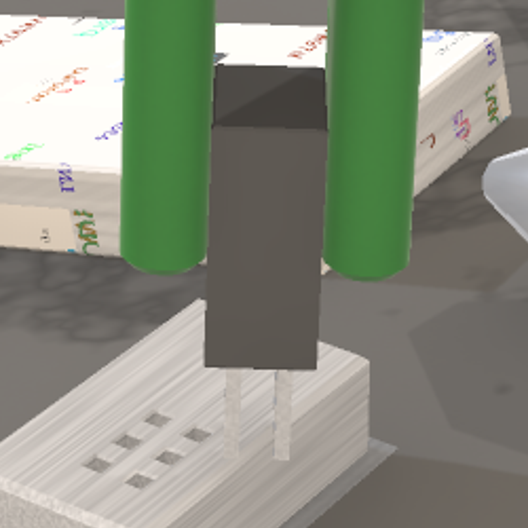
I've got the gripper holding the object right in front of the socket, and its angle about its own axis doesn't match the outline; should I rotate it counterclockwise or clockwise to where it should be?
Rotate it 34° clockwise.

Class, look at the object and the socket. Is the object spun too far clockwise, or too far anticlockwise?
anticlockwise

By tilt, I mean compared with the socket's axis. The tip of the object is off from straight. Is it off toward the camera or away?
toward

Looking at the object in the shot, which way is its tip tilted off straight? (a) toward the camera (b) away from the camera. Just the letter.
a

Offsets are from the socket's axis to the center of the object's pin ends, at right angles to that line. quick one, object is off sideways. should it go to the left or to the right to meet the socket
to the left

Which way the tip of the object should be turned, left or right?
It should be turned to the right.
